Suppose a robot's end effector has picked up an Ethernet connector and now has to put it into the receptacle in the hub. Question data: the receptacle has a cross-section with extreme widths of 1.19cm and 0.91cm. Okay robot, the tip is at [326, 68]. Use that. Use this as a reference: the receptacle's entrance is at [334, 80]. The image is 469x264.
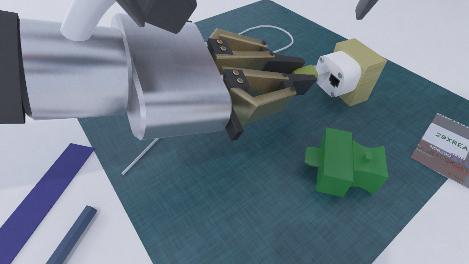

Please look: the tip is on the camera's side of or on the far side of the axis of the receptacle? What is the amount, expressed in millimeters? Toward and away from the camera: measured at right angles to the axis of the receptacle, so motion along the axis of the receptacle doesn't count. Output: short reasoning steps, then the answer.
Tip at [326, 68], receptacle at [334, 80]
Gap along the axis ≈ 0.9 mm
Pushed straight in, it lands at [326, 68]
Its miss has a component of 4.1 px away from the camera
Scale that way ≈ 0.67 px/mm
Offset = 4.1 / 0.67 = 6.1 mm
Answer: Far side, 6.1 mm
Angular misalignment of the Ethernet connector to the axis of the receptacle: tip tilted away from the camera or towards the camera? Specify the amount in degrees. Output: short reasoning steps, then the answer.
If it were straight, the Ethernet connector would be seen about 52° from end-on
It's seen about 56° from end-on
Its rear end leans 56 - 52 = 4° away from the camera, so its tip points towards the camera
Answer: Towards, 4°
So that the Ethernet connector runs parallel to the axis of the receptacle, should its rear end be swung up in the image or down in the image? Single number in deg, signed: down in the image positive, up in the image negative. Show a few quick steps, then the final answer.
Tip at [326, 68]
20 mm back along its center line: [309, 74]
If it were straight, that would be at [309, 73]
The difference has a component of 0.0 px down in the image
At about 1.01 px/mm, that's 0.0 / 1.01 = 0.0 mm
Its rear end leans asin(0.0 / 20) = 0° that way
Answer: 0
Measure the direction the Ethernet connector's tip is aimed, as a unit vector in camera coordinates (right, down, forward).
[0.92, -0.31, 0.22]
